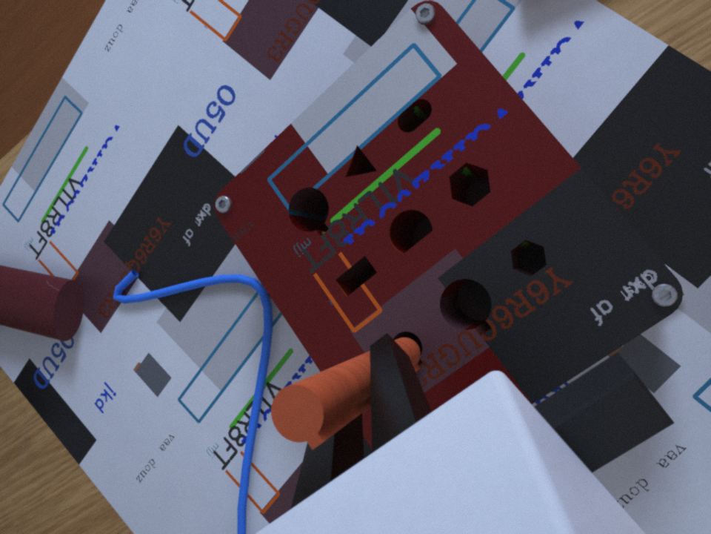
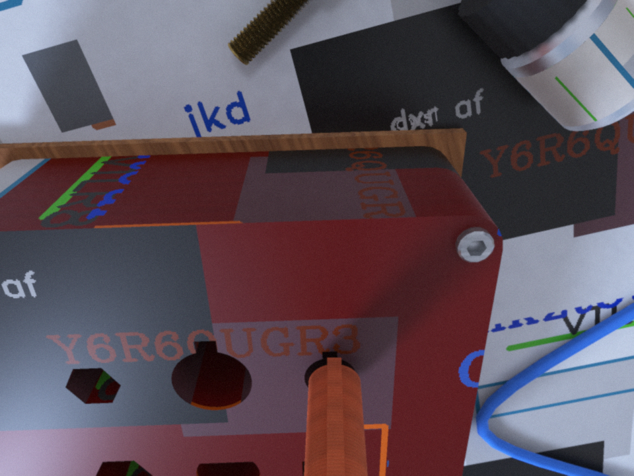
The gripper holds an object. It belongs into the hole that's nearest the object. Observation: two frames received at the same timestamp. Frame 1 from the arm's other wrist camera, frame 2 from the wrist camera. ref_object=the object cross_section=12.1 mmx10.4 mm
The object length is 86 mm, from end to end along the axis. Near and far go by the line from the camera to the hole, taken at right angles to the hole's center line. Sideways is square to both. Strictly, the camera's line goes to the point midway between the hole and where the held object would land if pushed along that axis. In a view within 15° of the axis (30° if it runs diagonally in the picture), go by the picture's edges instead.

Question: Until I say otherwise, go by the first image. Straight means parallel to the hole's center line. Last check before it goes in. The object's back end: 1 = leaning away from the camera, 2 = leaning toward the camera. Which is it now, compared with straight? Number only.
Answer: 2
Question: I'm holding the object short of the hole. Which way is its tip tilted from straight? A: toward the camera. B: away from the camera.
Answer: B
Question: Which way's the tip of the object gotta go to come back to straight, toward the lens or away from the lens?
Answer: Toward
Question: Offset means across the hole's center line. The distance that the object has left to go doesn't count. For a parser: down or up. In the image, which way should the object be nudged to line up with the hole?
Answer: up
